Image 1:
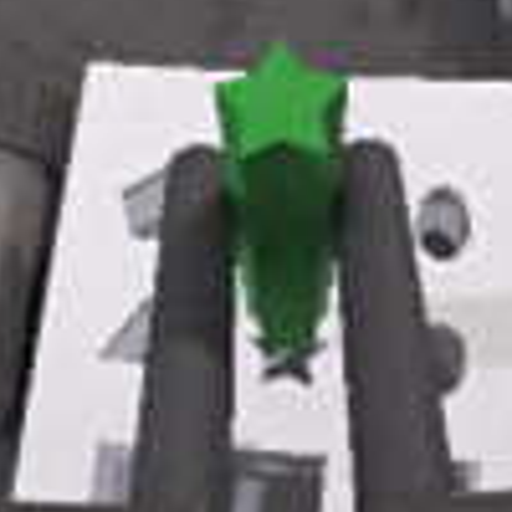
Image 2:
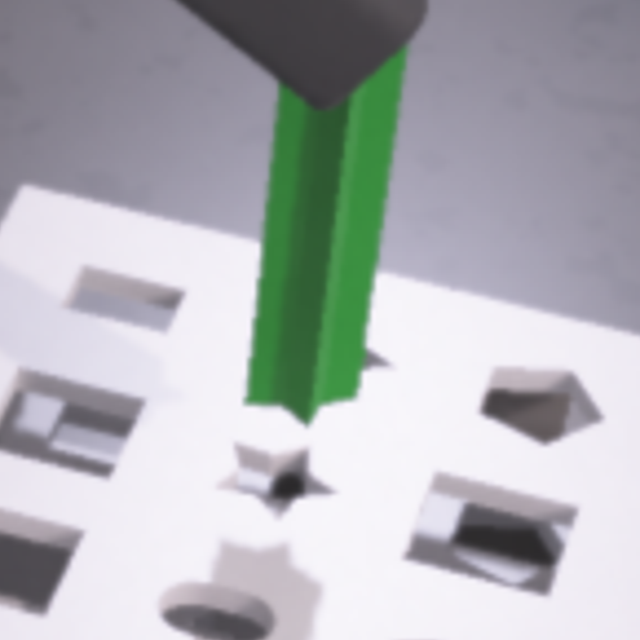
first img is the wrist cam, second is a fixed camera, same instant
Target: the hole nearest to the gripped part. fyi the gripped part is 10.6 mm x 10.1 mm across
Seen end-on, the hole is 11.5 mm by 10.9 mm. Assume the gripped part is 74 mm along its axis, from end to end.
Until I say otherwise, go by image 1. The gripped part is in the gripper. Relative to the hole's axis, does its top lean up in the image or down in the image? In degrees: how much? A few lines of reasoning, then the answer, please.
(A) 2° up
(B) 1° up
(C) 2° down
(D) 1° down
Tip at (288, 327)
50 mm back along its center line: (284, 202)
If it were straight, that would be at (269, 184)
The difference has a component of 17.6 px down in the image
At about 9.78 px/mm, that's 17.6 / 9.78 = 1.8 mm
Its top leans asin(1.8 / 50) = 2° that way, so its tip points up in the image
Final answer: C

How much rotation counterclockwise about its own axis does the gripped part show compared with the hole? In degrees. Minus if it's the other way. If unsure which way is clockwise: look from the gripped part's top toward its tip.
6

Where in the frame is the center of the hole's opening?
(288, 352)

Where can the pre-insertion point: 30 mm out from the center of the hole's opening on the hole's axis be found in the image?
(279, 288)

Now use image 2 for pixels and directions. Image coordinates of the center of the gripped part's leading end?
(297, 390)

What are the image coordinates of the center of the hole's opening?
(274, 477)

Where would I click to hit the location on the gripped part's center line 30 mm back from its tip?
(331, 117)

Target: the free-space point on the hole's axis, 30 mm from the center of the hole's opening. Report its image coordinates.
(320, 211)

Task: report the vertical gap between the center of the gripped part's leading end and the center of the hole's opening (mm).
10.6 mm

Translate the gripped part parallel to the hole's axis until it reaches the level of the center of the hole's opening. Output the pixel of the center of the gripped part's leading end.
(282, 481)

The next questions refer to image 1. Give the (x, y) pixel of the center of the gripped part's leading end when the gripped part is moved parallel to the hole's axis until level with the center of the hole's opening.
(290, 347)
